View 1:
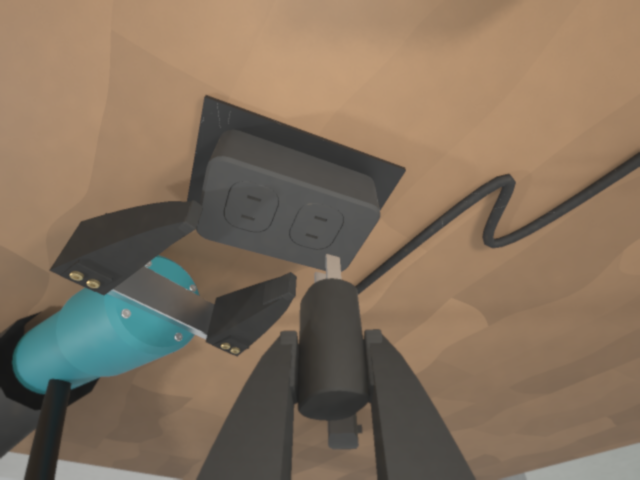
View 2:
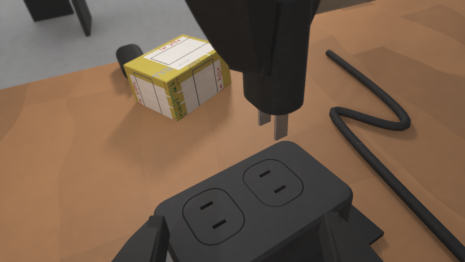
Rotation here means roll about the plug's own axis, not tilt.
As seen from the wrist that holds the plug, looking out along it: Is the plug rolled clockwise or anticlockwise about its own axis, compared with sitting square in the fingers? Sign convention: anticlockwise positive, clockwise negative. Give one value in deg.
-24.4

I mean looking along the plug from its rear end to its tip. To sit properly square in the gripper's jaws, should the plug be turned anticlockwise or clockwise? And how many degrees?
Anticlockwise, 24.4 deg

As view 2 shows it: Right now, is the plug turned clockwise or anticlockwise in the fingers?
Clockwise

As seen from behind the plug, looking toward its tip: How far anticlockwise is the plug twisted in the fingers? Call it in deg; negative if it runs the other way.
-24.4
